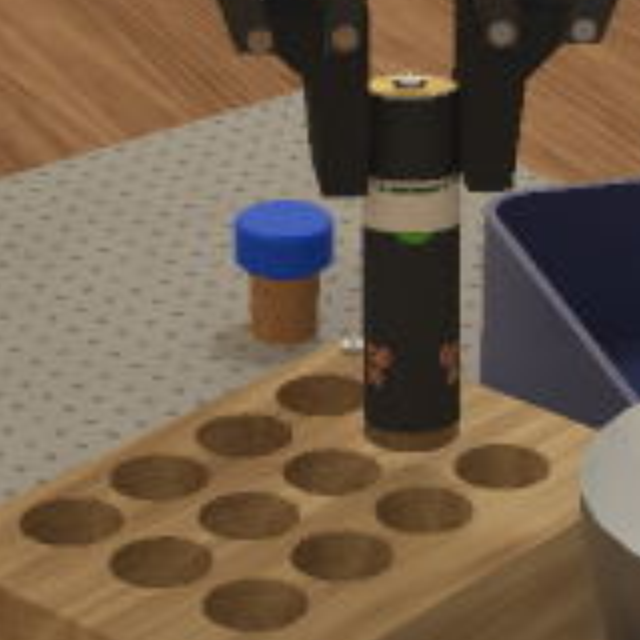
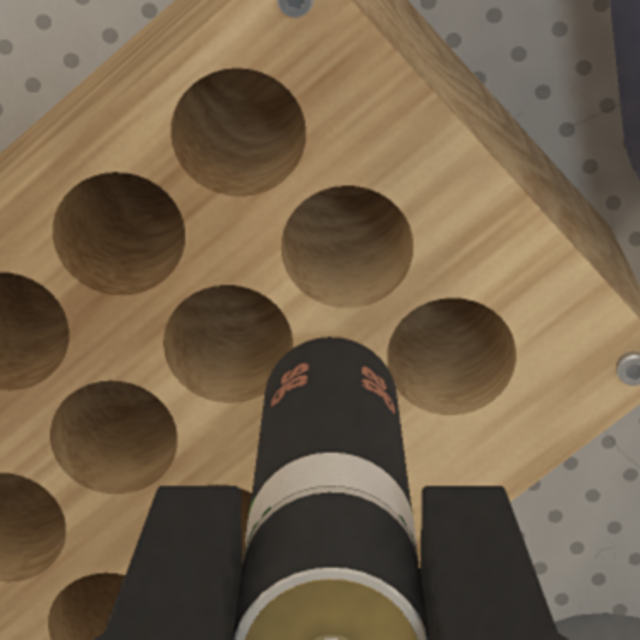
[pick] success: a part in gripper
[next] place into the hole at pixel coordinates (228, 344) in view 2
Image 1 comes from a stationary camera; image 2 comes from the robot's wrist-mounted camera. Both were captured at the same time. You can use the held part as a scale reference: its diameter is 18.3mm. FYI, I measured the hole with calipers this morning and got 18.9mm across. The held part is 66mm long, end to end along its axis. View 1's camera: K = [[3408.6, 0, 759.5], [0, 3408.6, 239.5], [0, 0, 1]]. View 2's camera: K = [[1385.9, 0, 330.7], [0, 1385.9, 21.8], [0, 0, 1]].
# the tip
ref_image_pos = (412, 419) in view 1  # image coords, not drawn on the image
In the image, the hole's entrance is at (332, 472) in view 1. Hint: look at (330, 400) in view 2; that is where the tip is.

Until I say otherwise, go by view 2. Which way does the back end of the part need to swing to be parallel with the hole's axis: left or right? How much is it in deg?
Right, 1°
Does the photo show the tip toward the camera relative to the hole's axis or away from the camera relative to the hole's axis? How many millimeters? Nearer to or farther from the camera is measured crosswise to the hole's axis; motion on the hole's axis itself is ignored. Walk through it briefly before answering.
View 2: tip at (330, 400), hole at (228, 344)
View 1: tip at (412, 419), hole at (332, 472)
Let g be the gap along the axis, d the offset away from view 2's camera, and s the offset to the right in view 2
s ≈ 15.0 mm
In view 2 it looks 5.5 mm out along the axis: 0.47 g + 0.88 d - 0.07 s = 5.5
In view 1 it looks 9.9 mm out along the axis: 0.88 g - 0.47 d + 0.02 s = 9.9
Solving: g = 11.6 mm, d = 1.3 mm
Final answer: Away, 1.3 mm
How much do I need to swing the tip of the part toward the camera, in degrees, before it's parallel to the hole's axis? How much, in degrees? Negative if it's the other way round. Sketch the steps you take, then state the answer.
If it were straight, the part would be seen about 30° from end-on
It's seen about 21° from end-on
Its back end leans 30 - 21 = 9° toward the camera, so its tip points away from the camera
Final answer: 9
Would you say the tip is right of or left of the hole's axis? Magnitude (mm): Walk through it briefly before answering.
Tip at (330, 400), hole at (228, 344)
Gap along the axis ≈ 11.5 mm
Pushed straight in, it lands at (330, 359)
Its miss has a component of 103.3 px right
Scale that way ≈ 6.9 px/mm
Offset = 103.3 / 6.9 = 15.0 mm
Final answer: Right, 15.0 mm
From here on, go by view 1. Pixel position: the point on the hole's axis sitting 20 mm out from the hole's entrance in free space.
(332, 378)
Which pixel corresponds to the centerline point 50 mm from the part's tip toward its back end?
(410, 164)
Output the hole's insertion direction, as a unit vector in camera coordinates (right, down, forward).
[-0.06, 0.91, 0.41]
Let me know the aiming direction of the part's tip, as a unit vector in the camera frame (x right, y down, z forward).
[-0.02, 0.96, 0.26]
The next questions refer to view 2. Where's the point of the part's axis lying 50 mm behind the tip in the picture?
(331, 583)
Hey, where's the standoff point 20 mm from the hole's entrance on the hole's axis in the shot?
(217, 417)
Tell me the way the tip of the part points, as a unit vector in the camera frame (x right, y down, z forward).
[0.00, -0.10, 1.00]
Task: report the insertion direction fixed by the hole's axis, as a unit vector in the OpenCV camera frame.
[0.00, -0.25, 0.97]
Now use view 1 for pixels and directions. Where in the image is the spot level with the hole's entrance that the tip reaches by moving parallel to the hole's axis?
(411, 473)
